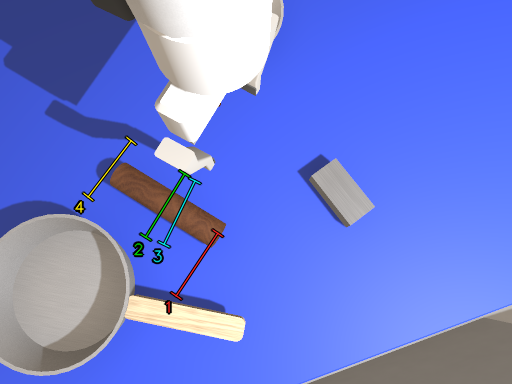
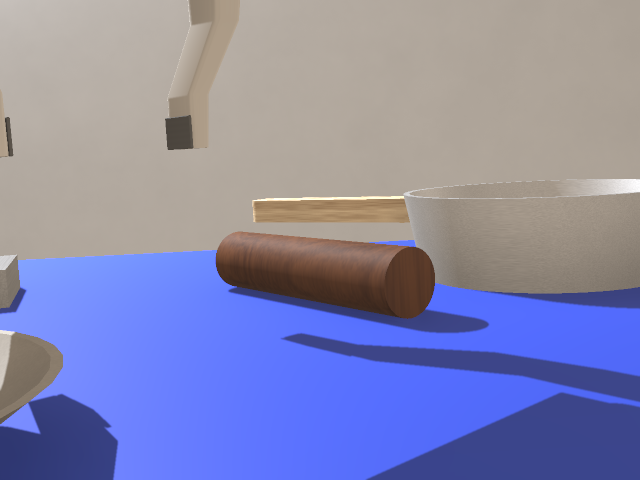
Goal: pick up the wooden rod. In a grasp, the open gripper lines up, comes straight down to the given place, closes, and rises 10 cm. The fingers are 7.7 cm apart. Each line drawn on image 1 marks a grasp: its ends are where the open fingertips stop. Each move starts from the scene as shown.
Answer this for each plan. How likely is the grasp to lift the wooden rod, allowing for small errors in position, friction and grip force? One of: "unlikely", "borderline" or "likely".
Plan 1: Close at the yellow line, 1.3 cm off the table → unlikely
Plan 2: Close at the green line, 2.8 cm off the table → unlikely
